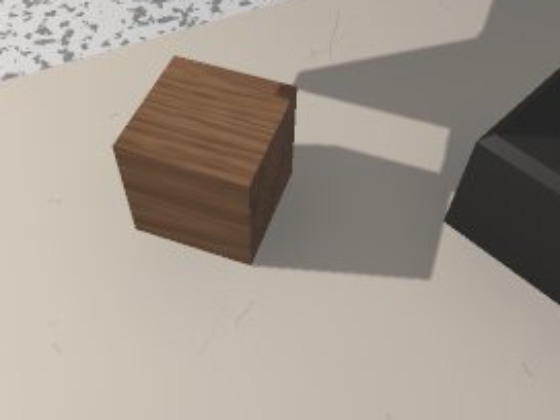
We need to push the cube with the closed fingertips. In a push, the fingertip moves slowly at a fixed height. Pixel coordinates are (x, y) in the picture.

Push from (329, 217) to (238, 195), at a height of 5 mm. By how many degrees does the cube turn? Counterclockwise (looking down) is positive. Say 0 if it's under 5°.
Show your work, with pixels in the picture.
In the picture, it goes mostly left.
The center of mass is at (212, 161). Projected to the push's height, it's at (215, 190).
The push's line passes through the center of mass.
Pushing left, through the center of mass, slides it with almost no turn.
Answer: 0
